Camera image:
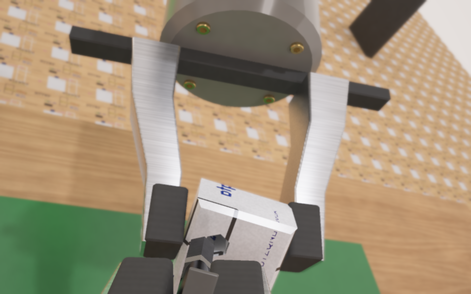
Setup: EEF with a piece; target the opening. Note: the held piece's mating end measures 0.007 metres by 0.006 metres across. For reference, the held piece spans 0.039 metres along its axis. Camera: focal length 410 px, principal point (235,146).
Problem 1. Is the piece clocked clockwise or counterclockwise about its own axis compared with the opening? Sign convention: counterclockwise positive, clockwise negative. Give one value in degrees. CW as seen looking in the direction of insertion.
3
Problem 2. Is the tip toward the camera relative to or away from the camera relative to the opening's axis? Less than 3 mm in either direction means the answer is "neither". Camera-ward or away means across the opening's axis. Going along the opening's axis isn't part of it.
toward
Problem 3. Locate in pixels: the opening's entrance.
(216,245)
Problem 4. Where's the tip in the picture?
(201,247)
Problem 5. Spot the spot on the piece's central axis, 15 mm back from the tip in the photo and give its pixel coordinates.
(194,283)
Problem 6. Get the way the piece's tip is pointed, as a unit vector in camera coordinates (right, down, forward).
[0.02, -0.28, 0.96]
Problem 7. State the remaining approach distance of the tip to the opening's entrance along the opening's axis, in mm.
9 mm
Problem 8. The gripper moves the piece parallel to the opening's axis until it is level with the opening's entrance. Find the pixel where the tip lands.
(203,230)
